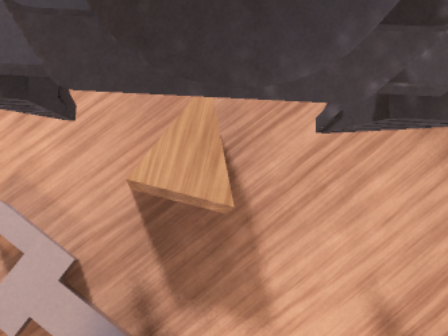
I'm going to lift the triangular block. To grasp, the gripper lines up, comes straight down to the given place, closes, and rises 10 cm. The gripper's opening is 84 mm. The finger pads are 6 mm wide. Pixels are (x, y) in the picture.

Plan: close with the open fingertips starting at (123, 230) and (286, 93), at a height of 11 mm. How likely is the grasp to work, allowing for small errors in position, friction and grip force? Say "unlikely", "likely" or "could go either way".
could go either way
